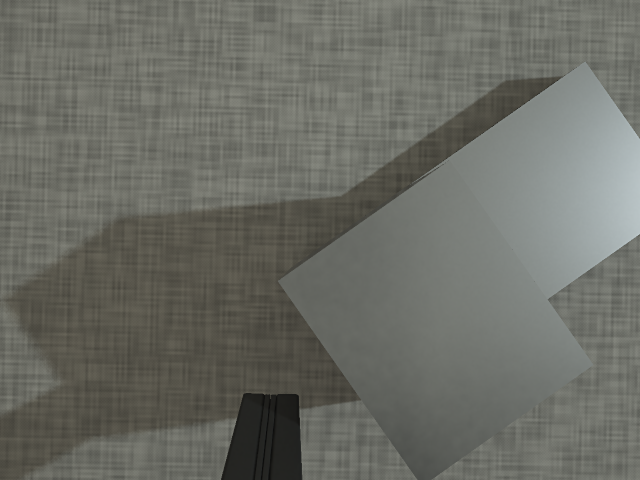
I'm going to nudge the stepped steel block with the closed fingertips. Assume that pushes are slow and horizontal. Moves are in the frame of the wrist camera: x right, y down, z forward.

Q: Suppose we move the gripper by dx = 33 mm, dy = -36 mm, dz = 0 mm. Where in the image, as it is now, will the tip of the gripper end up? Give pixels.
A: [411, 258]

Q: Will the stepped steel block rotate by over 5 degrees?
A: Yes

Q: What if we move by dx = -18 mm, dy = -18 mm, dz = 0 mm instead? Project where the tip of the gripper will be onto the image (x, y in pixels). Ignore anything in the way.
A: [197, 336]

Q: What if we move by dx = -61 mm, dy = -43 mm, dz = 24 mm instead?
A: [66, 231]

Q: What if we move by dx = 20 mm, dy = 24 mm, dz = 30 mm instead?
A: [350, 459]

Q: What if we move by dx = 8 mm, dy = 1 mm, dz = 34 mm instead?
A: [308, 377]
